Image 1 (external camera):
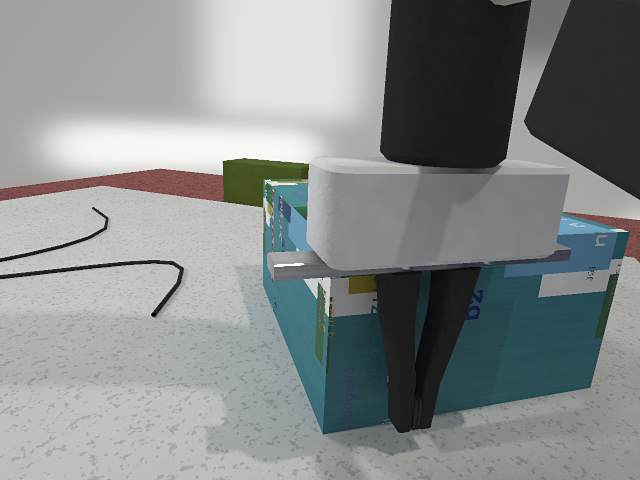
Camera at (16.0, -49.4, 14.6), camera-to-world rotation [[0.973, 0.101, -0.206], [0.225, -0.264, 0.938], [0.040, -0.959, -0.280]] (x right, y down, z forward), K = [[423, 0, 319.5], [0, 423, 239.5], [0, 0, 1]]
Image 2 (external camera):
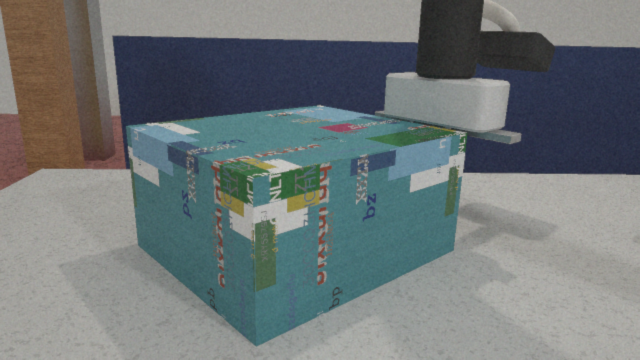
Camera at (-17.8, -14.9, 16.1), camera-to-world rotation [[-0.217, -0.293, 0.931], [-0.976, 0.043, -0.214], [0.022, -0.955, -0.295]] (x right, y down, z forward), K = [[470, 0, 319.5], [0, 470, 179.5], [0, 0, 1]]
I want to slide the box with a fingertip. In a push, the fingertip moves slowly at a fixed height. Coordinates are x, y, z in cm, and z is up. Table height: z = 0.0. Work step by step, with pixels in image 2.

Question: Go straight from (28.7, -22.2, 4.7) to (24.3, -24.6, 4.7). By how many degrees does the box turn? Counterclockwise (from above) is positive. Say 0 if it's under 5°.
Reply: Center of mass: (297, 191)
Path: (289, 150) to (321, 159)
Looking along the push, its line passes 7.7 cm left of the center of mass.
Pushing on the left turns it clockwise.
Answer: -12
